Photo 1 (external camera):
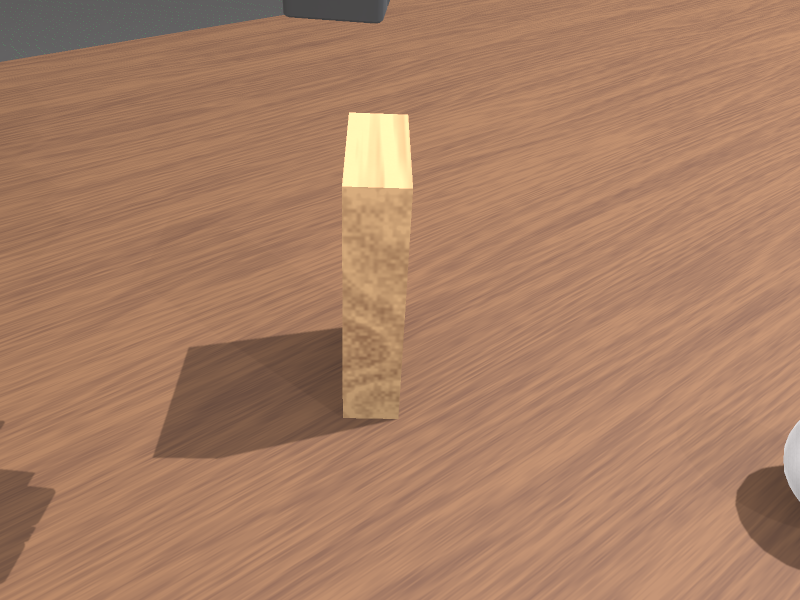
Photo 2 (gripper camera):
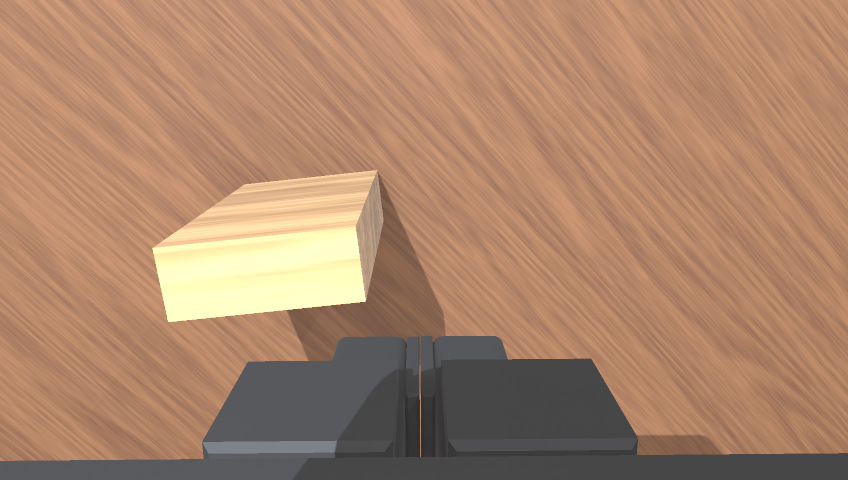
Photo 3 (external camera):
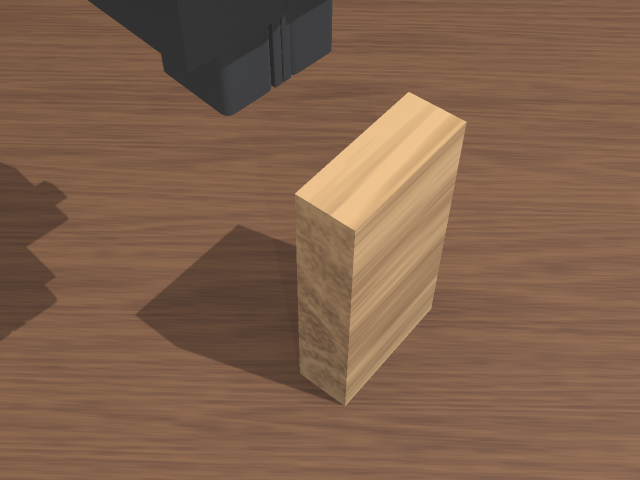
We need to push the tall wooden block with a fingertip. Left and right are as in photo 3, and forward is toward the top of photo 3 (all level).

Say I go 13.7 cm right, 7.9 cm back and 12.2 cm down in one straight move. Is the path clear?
Yes.
